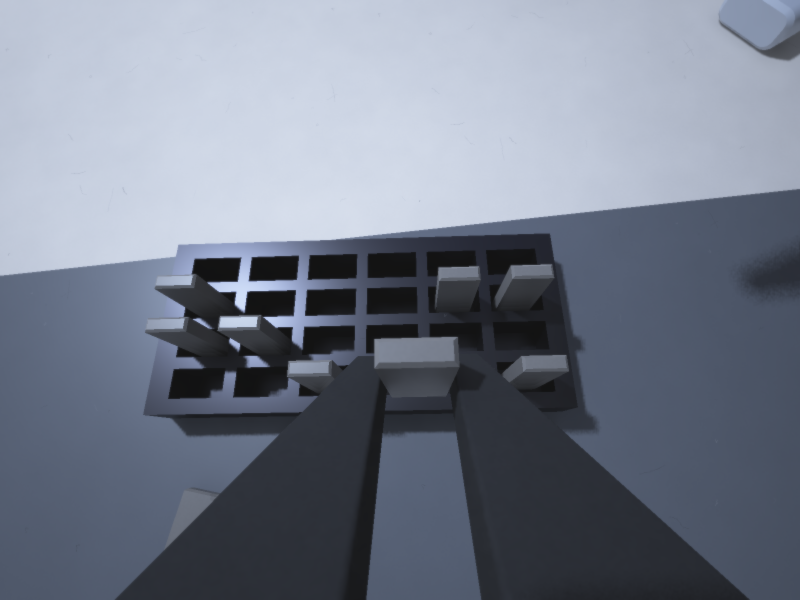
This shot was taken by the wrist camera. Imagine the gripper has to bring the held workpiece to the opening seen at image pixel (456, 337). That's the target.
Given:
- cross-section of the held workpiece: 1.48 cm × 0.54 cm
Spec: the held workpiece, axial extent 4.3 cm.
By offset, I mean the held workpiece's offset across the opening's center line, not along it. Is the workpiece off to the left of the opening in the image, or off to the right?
It's off to the left.

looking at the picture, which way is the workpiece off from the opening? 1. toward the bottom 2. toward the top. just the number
1
